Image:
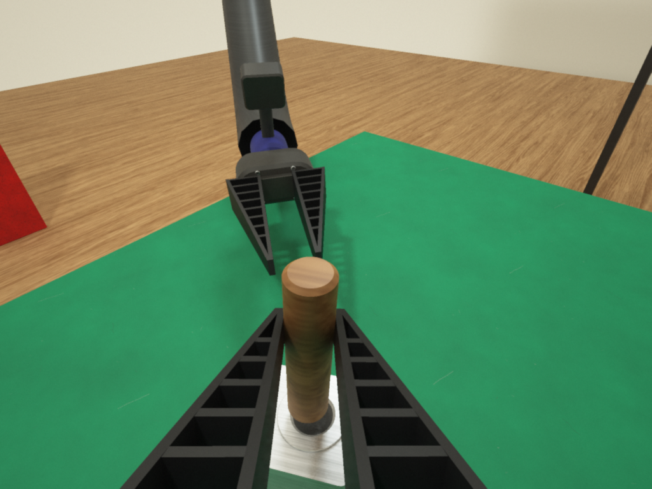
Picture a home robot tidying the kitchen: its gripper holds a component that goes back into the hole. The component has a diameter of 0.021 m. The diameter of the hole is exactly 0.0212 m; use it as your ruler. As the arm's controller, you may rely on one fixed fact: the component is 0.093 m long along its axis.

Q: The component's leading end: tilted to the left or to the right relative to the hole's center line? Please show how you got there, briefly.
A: Leading end at (307, 404)
50 mm back along its center line: (309, 345)
If it were straight, that would be at (303, 343)
The difference has a component of 5.6 px to the right
At about 2.31 px/mm, that's 5.6 / 2.31 = 2.4 mm
Its rear end leans asin(2.4 / 50) = 3° that way, so its leading end points to the left
=> Left

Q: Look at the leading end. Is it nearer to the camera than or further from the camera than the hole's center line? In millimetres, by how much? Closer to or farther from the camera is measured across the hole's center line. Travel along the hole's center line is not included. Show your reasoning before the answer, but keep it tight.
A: Leading end at (307, 404), hole at (312, 413)
Gap along the axis ≈ 6.7 mm
Pushed straight in, it lands at (308, 411)
Its miss has a component of 2.2 px further from the camera
Scale that way ≈ 1.83 px/mm
Offset = 2.2 / 1.83 = 1.2 mm
=> Further, 1.2 mm

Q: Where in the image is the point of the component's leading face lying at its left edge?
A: (291, 406)

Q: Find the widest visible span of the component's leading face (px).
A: 33 px

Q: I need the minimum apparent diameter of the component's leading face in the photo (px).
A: 31 px

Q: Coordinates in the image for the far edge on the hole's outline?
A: (311, 394)

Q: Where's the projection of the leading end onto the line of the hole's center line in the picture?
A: (312, 406)

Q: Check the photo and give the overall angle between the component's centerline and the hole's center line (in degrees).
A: 3°
